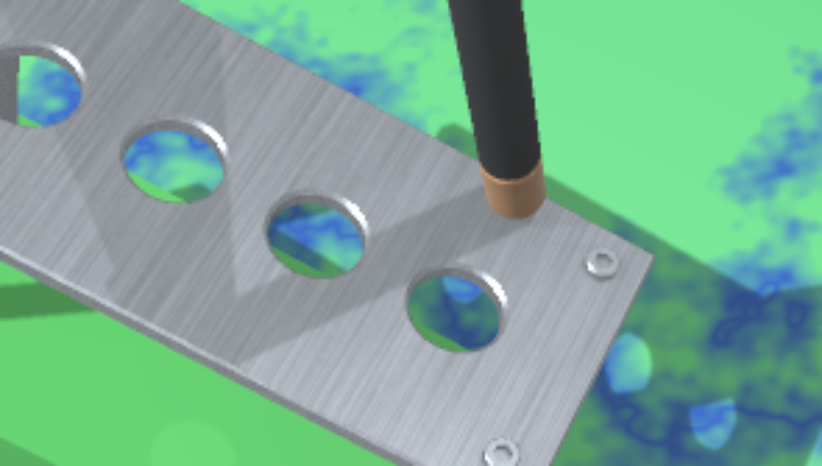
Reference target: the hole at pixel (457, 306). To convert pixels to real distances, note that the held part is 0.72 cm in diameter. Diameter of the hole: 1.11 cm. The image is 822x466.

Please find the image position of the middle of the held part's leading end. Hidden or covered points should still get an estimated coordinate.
x=516, y=195
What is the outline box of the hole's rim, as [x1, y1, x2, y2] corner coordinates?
[409, 265, 504, 348]
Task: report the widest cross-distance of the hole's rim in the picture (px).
97 px
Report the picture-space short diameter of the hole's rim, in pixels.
80 px
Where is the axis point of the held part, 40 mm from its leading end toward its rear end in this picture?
x=487, y=18
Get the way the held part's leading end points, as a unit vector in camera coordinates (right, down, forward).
[-0.02, 0.30, 0.95]
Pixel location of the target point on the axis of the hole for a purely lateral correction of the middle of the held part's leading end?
x=459, y=302
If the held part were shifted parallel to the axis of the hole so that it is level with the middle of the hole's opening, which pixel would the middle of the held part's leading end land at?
x=514, y=200
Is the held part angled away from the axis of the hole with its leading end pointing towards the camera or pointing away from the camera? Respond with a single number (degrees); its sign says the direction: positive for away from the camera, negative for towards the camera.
14
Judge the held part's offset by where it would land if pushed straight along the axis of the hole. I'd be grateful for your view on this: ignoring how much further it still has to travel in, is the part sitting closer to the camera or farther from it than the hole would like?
farther
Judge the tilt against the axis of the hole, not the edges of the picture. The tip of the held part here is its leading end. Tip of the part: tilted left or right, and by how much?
Right by 14°
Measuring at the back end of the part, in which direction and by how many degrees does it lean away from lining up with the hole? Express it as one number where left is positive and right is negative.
+14°
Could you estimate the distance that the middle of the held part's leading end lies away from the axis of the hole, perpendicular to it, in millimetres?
17 mm
